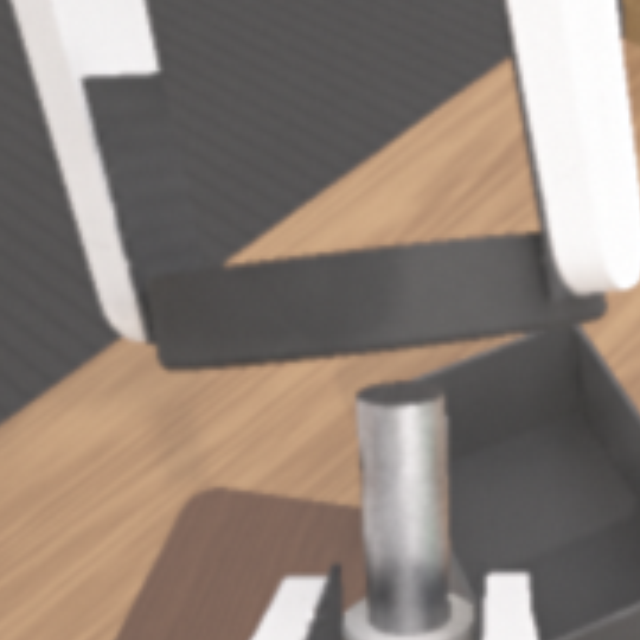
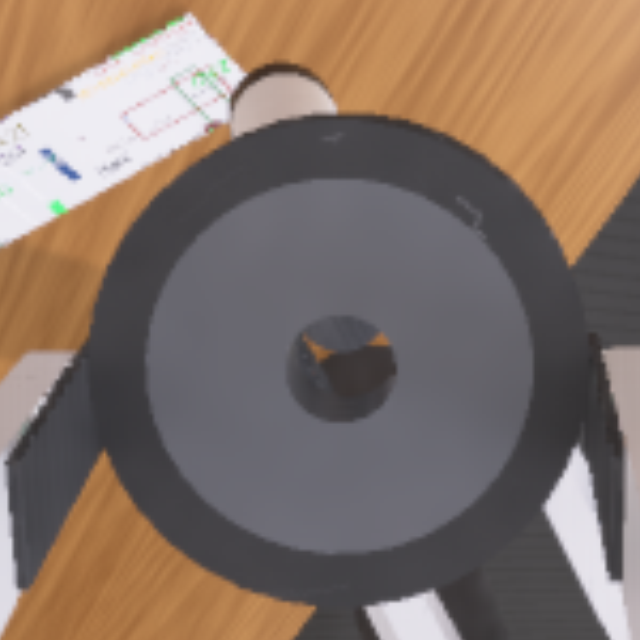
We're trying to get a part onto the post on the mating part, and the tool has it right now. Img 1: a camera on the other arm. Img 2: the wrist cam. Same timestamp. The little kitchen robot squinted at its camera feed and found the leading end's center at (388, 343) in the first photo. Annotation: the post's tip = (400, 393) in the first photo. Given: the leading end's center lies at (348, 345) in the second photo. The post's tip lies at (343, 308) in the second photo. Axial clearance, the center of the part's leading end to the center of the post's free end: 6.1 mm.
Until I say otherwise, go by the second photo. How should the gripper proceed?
Tilt the part's rear end 8° right and 11° away from the camera, pivoting on its leading end. Move the part 1 mm right and 2 mm toward the camera. Then guide it straight on.
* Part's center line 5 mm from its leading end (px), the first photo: (382, 296)
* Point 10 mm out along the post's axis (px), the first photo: (396, 304)
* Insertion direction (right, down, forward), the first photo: [0.00, 0.94, 0.33]
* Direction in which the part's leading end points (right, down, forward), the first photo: [0.11, 0.99, 0.13]
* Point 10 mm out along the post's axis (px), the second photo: (355, 344)
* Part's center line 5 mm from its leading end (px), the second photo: (344, 357)
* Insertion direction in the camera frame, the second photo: [-0.23, -0.28, 0.93]
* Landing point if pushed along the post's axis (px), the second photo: (341, 324)
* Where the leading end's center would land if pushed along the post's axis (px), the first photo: (390, 397)
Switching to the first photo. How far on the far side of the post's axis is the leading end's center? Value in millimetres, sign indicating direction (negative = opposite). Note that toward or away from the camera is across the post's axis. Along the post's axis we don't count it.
-1
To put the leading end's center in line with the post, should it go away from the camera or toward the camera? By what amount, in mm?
Away, 1 mm
